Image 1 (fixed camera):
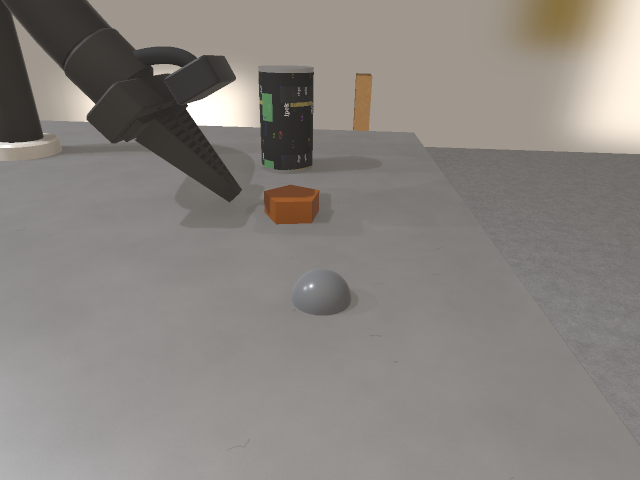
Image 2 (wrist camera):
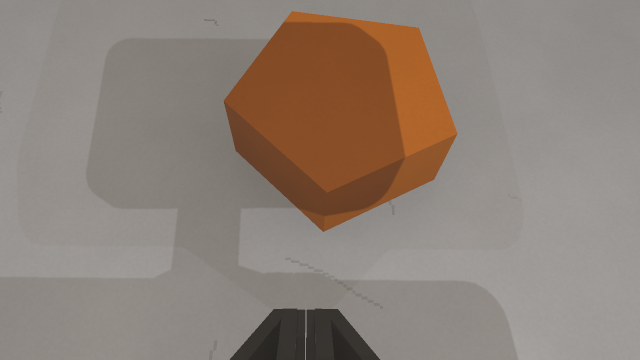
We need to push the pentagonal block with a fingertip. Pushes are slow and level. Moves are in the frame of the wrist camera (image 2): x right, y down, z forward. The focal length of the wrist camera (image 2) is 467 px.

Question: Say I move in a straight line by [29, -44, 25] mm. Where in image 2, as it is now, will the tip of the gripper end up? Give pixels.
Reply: [427, 122]

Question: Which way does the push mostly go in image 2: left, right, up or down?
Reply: up

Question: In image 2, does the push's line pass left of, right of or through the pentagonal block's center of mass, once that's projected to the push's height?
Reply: Right of it

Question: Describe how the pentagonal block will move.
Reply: It slides, and turns counterclockwise by about 25° (seen from above).
